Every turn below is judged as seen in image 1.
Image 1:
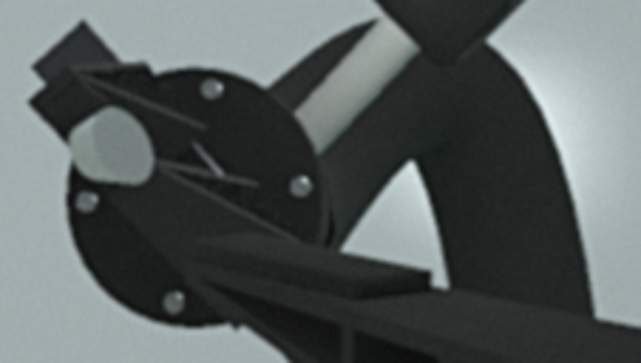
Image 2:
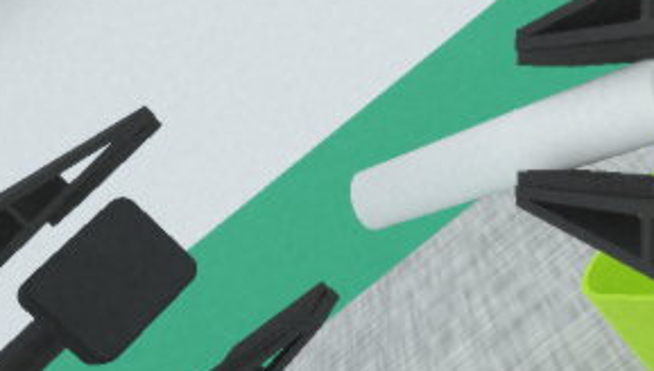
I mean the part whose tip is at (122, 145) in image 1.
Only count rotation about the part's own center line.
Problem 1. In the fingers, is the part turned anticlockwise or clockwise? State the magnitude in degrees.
11 degrees clockwise

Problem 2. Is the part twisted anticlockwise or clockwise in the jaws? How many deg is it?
11 degrees clockwise
